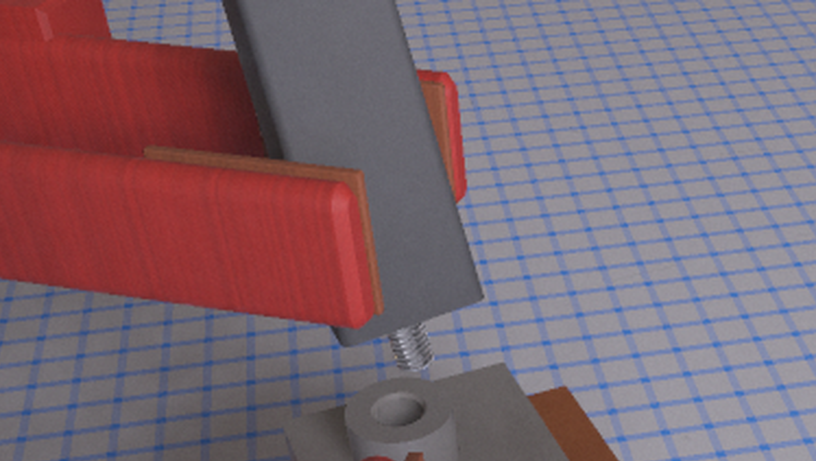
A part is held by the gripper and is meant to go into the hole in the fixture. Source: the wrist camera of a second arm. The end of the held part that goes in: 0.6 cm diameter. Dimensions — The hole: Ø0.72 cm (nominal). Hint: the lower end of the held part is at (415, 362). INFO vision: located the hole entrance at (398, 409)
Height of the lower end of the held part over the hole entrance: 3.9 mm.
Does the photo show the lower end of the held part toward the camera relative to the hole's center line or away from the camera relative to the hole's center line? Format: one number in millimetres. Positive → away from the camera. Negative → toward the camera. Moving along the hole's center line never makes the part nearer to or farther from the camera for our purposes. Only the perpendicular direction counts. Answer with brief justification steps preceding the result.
Leading end at (415, 362), hole at (398, 409)
Gap along the axis ≈ 3.9 mm
Pushed straight in, it lands at (419, 382)
Its miss has a component of 23.3 px away from the camera
Scale that way ≈ 3.92 px/mm
Offset = 23.3 / 3.92 = 5.9 mm
Final answer: +5.9
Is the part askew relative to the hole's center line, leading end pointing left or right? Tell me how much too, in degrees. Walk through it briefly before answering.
Leading end at (415, 362)
50 mm back along its center line: (314, 28)
If it were straight, that would be at (365, 34)
The difference has a component of 49.1 px left
At about 8.01 px/mm, that's 49.1 / 8.01 = 6.1 mm
Its top leans asin(6.1 / 50) = 7° that way, so its leading end points right
Final answer: right, 7°
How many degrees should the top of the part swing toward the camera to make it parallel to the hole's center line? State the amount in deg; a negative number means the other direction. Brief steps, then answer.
If it were straight, the part would be seen about 55° from end-on
It's seen about 61° from end-on
Its top leans 61 - 55 = 6° away from the camera, so its leading end points toward the camera
Final answer: +6
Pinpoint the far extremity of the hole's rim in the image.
(396, 395)
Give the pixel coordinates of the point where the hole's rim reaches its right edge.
(422, 405)
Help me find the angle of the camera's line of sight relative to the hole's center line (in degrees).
53°
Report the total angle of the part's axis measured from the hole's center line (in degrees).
9°
